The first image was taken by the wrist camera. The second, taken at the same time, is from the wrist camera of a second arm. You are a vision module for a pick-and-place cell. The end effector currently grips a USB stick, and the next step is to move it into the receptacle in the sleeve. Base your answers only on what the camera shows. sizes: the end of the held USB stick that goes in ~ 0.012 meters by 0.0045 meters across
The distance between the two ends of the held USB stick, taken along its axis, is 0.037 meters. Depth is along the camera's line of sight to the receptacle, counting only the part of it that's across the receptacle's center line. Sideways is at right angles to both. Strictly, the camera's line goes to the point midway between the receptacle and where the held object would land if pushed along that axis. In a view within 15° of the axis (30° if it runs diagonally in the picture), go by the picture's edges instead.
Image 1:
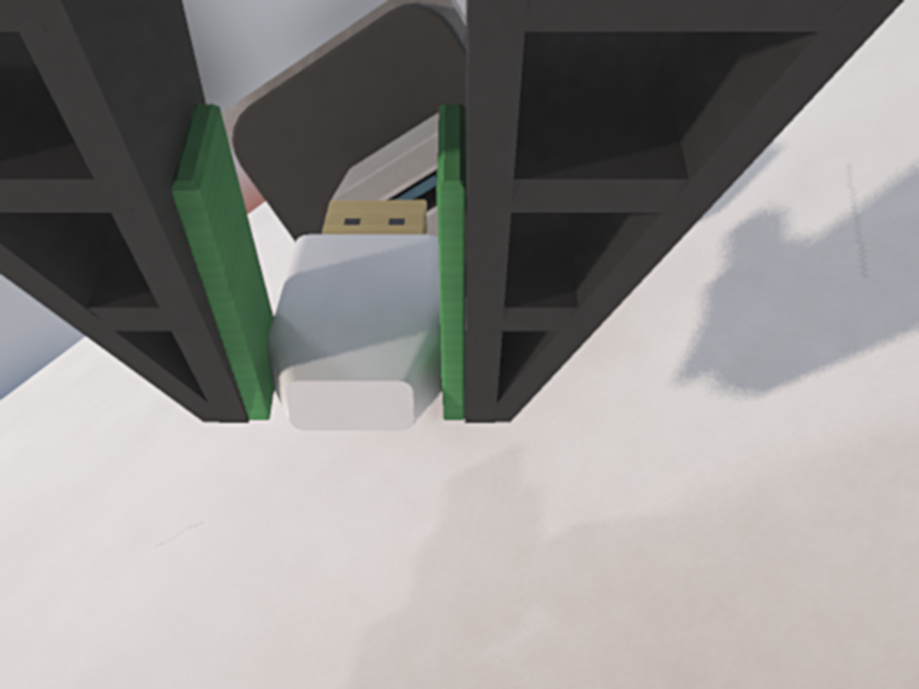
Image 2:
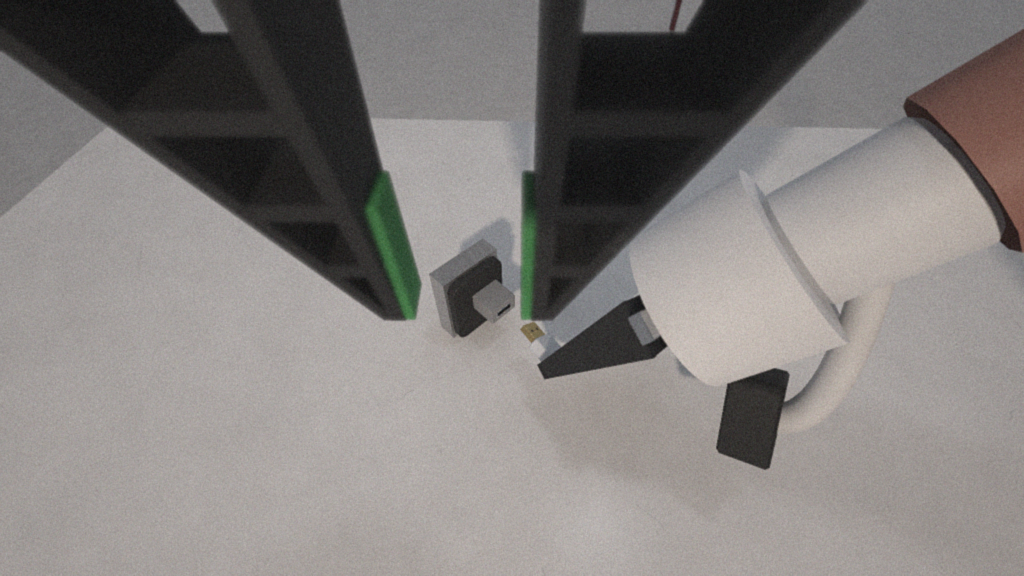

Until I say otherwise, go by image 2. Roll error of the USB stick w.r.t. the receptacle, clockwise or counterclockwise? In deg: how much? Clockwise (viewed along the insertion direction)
32 deg clockwise

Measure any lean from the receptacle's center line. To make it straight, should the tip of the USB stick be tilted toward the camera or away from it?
The tip should be tilted 8° away from the camera.

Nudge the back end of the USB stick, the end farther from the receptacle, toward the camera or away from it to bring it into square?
Toward the camera

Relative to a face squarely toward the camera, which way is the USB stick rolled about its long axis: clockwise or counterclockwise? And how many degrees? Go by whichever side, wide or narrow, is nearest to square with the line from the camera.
35 deg counterclockwise

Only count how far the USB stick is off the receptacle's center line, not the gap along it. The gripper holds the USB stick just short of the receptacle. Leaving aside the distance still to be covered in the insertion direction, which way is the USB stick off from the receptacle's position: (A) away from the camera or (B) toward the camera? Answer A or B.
B

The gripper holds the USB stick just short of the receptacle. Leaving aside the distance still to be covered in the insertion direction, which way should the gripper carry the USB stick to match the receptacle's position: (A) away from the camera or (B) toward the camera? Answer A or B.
A

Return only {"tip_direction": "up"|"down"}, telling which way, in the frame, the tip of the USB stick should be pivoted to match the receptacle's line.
{"tip_direction": "down"}

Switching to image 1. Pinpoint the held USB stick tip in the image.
(378, 215)

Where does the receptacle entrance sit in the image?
(412, 202)

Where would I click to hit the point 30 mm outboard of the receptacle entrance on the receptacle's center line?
(395, 267)

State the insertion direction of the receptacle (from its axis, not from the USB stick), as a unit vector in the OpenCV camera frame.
[0.02, -0.40, 0.91]

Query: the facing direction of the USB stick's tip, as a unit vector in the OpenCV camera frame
[0.00, -0.59, 0.80]

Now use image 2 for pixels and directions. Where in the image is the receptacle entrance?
(504, 309)

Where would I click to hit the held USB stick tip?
(527, 325)

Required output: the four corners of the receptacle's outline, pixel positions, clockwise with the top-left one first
(497, 313), (510, 302), (510, 306), (497, 317)

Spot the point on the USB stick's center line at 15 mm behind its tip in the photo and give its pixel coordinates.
(542, 343)

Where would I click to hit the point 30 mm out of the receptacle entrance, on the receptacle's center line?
(536, 337)

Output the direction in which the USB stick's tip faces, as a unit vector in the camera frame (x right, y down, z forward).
[-0.62, -0.72, 0.33]

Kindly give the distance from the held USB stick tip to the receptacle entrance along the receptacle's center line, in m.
0.0215

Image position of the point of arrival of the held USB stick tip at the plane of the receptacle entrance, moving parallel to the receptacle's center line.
(503, 305)

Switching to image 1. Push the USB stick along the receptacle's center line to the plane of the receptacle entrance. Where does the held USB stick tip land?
(394, 175)

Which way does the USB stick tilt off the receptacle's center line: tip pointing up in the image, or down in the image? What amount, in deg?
13 deg up
